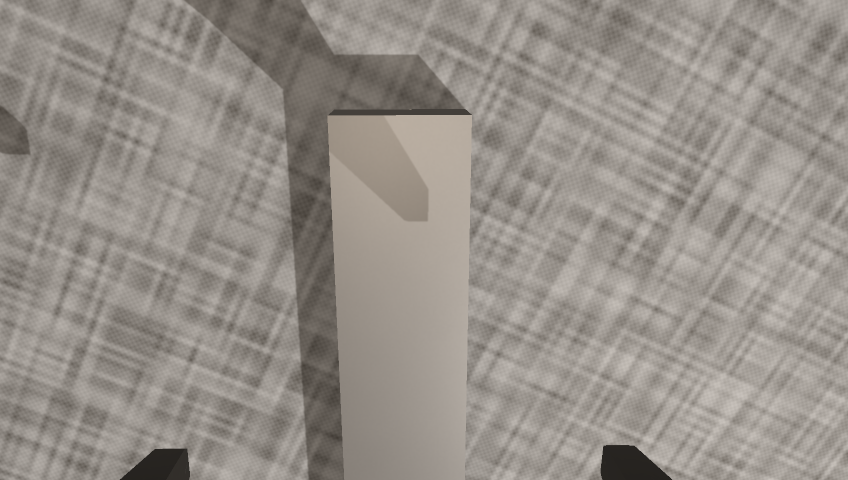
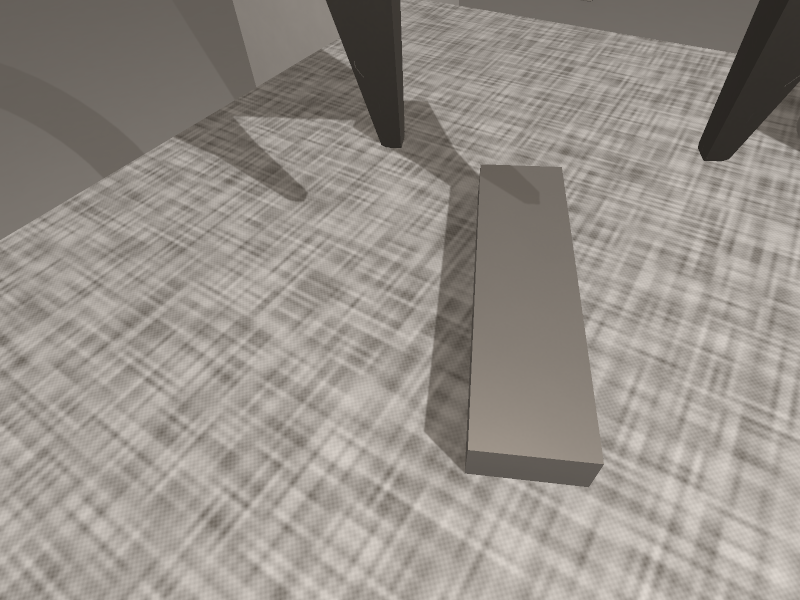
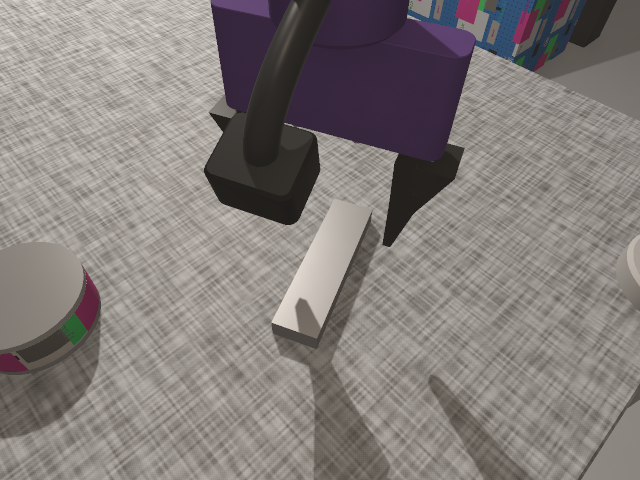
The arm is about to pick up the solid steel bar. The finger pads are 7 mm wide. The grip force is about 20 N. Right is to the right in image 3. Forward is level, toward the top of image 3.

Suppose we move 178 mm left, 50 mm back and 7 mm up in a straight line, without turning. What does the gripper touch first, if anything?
Nothing
